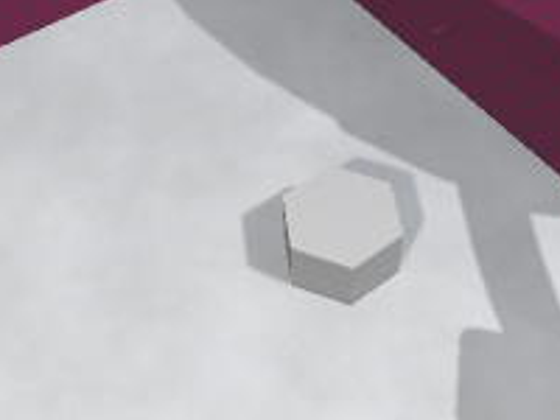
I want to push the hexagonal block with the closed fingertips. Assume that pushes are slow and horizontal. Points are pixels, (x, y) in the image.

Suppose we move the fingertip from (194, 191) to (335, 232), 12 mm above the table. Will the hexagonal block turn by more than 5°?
No.
